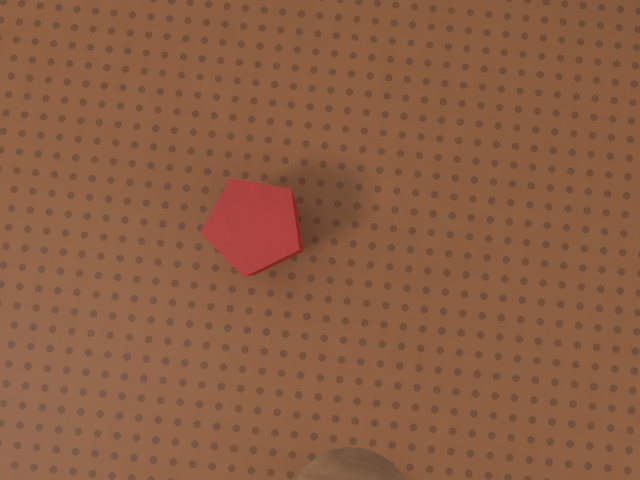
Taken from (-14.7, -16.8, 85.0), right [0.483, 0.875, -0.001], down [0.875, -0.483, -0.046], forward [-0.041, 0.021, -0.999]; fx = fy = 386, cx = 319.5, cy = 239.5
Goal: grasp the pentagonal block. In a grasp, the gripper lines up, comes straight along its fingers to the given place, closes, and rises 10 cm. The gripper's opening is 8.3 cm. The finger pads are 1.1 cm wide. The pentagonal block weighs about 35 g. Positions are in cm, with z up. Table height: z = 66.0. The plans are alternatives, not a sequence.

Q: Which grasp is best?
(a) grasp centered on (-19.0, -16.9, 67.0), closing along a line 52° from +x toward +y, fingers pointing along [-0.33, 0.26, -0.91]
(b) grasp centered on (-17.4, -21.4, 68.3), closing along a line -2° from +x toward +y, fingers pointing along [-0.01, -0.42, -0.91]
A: (a)
